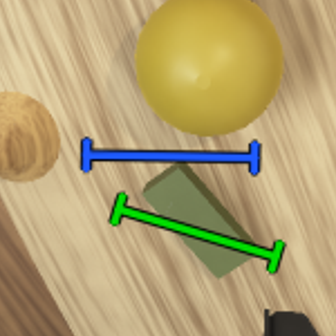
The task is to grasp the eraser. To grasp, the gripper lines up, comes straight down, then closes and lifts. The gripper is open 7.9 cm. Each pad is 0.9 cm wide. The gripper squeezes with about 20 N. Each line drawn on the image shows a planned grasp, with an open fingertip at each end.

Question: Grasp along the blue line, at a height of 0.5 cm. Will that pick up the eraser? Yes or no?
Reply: No
